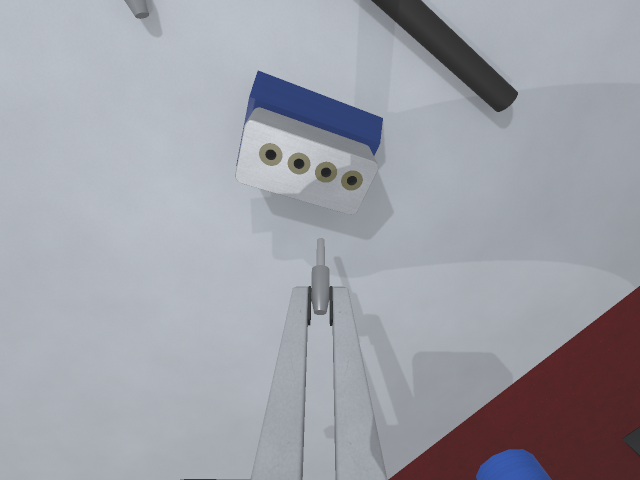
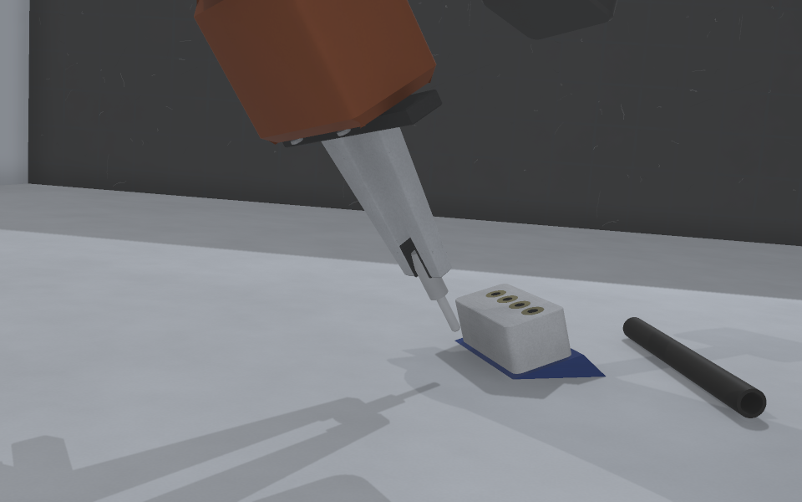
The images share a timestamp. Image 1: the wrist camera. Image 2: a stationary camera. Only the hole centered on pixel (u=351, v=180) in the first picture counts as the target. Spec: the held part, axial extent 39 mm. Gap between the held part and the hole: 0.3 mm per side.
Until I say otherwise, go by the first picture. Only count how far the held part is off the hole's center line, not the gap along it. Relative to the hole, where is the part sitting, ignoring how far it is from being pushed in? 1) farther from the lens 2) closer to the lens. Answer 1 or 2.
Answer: 1

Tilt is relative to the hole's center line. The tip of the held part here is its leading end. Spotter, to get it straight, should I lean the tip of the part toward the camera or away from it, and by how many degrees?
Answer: Away from the camera, 15°

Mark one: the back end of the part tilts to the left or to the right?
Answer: left

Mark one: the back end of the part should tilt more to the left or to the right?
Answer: right

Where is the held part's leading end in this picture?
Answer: (320, 239)

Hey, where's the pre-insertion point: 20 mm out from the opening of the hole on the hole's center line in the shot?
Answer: (357, 202)

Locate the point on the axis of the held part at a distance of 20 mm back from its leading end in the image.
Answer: (320, 273)

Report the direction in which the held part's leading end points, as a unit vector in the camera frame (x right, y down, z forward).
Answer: [0.01, -0.79, 0.61]

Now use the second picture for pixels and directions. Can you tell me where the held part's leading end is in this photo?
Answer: (456, 329)

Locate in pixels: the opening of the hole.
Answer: (532, 310)

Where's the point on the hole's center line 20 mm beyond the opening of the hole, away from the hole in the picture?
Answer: (524, 266)

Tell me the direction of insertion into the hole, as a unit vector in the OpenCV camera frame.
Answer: [0.21, 0.95, 0.22]

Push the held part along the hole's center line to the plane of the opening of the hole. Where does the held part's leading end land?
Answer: (457, 333)

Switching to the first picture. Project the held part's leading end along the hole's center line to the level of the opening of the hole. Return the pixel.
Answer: (320, 237)

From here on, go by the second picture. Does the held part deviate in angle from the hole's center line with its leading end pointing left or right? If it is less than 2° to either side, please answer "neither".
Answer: Right
